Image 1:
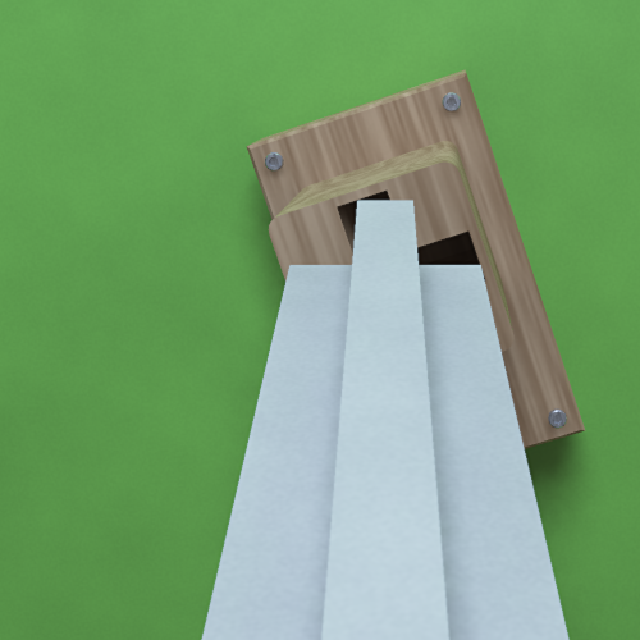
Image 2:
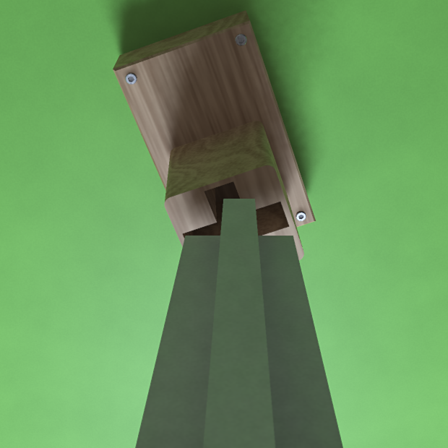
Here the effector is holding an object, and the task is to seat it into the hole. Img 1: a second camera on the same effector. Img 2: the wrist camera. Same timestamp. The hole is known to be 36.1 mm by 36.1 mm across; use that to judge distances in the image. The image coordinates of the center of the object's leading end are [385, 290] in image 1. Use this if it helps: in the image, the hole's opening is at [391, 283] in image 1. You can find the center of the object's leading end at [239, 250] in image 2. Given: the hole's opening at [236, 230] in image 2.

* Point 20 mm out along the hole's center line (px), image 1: [385, 308]
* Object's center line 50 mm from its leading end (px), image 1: [385, 422]
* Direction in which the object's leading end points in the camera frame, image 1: [0.00, -0.26, 0.97]
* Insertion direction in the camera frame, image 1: [0.06, -0.10, 0.99]
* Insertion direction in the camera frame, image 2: [-0.06, -0.41, 0.91]
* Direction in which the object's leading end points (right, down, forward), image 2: [0.00, -0.26, 0.97]
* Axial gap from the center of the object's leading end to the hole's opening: 11 mm
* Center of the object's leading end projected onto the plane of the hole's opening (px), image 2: [237, 233]
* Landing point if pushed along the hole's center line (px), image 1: [388, 277]

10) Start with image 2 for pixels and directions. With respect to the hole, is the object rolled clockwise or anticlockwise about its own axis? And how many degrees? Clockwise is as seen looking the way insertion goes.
Clockwise, 19°

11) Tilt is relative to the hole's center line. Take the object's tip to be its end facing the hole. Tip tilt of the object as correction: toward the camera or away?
As correction, the tip should be tilted 9° toward the camera.

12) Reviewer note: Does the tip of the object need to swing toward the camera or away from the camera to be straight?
The tip needs to swing 9° toward the camera.

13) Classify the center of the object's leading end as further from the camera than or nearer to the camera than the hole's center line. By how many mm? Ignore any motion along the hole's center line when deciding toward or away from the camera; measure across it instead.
Further, 1 mm

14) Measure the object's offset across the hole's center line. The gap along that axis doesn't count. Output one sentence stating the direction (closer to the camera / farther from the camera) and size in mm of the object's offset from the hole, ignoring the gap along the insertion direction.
The object is 1 mm farther from the camera.

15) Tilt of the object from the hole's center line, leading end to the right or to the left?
Right

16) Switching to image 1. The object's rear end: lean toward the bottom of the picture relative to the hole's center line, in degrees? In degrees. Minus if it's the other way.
+9

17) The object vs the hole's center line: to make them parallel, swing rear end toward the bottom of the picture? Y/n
No
